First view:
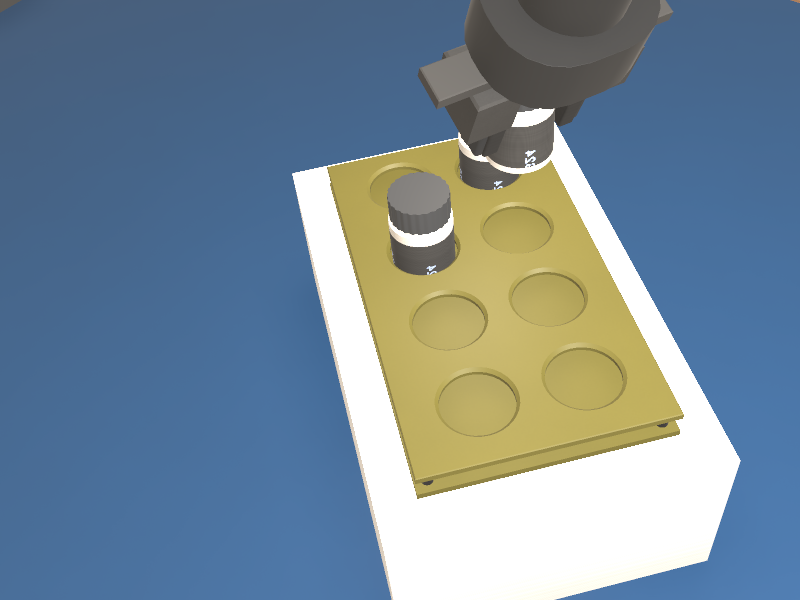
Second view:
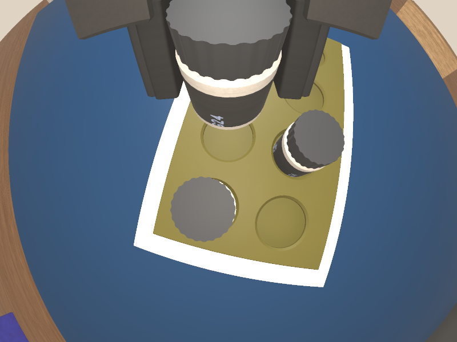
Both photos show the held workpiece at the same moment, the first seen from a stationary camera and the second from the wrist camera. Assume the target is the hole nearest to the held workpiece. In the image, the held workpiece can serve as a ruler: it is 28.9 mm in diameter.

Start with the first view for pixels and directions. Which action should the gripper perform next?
It's lined up and straight, so slide it straight in.
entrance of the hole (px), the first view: (516, 227)
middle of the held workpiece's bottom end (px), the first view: (518, 154)
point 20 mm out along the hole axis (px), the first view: (517, 195)
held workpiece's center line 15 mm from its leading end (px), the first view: (519, 126)
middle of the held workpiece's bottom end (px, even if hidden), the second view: (228, 98)
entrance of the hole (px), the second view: (228, 135)
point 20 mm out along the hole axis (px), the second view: (228, 122)
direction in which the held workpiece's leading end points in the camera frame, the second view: [0.00, 0.14, 0.99]
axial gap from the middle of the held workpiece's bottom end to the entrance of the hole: 44 mm
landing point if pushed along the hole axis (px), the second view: (228, 133)
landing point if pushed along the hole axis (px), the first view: (517, 228)
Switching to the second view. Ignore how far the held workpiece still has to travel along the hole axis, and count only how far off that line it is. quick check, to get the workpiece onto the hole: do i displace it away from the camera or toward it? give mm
toward the camera, 1 mm
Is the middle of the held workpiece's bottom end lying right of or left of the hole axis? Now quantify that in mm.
0 mm
